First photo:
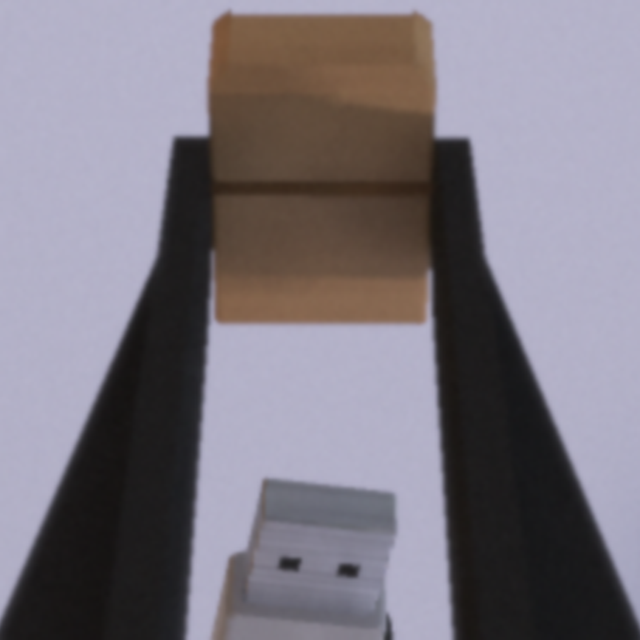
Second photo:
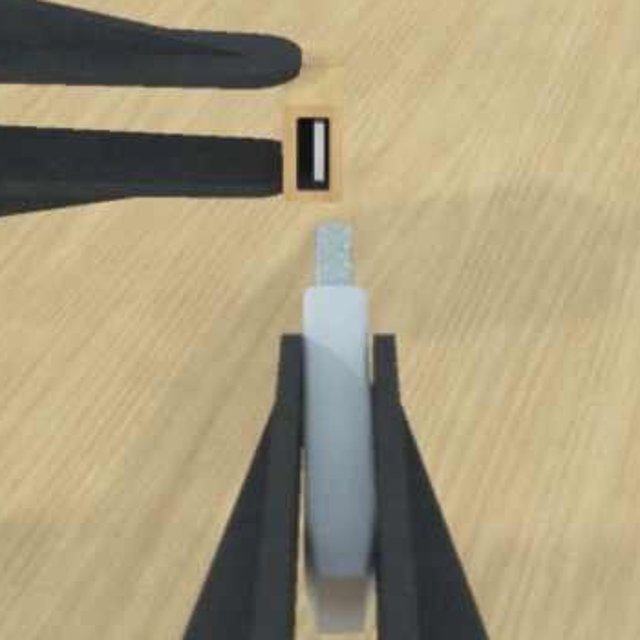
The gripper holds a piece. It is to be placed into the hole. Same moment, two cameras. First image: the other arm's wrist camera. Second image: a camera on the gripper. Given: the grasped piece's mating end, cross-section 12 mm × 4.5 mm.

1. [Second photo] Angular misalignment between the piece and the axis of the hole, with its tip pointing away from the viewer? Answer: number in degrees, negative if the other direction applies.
-9.4

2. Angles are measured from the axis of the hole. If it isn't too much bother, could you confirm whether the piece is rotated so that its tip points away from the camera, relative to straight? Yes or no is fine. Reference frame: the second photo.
No

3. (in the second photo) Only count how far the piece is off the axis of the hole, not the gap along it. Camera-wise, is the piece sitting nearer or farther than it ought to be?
nearer

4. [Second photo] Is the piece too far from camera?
No

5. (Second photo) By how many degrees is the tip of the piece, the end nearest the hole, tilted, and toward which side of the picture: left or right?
1.7° to the left

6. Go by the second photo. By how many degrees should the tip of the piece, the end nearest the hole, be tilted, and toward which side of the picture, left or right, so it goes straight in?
1.7° to the right

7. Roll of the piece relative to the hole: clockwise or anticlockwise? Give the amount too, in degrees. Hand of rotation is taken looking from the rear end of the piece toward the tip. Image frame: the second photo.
0.0°
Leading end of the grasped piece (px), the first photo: (330, 504)
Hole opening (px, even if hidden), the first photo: (321, 283)
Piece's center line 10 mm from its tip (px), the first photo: (311, 575)
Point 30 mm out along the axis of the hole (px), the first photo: (320, 538)
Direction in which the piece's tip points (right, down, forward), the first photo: [0.17, -0.83, -0.53]
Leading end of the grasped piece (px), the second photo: (333, 259)
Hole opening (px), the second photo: (313, 154)
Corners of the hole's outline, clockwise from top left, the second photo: (295, 116), (330, 117), (329, 191), (296, 191)
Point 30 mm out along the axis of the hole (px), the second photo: (307, 267)
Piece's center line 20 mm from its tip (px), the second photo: (335, 378)
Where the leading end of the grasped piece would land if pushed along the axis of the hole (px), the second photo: (334, 149)
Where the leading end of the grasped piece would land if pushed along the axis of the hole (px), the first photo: (332, 254)

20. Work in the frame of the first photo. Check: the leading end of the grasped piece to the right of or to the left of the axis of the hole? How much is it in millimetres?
Right, 1 mm

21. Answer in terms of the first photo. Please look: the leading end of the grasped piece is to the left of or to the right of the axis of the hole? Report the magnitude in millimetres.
Right, 1 mm
